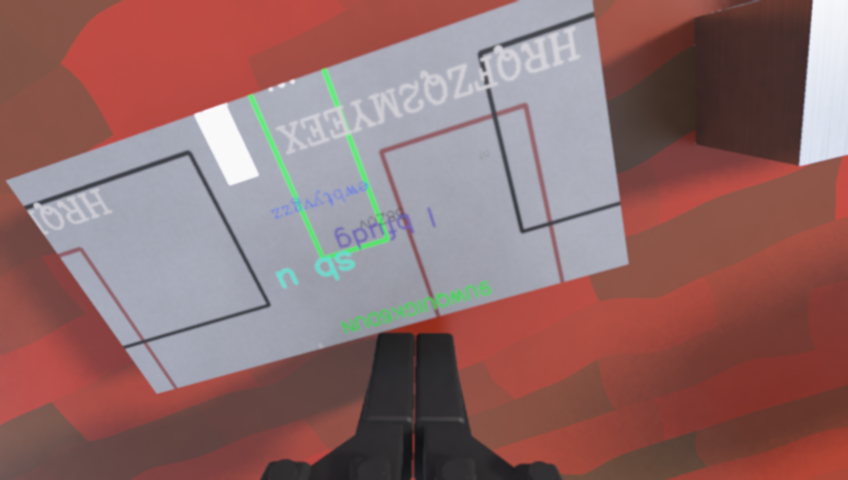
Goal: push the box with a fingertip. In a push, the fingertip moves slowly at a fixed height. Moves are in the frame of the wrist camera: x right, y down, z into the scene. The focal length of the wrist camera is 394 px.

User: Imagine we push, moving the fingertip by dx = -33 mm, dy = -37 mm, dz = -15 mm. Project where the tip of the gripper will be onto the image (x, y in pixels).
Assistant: (281, 227)

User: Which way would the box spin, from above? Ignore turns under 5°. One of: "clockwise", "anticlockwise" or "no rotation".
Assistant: clockwise
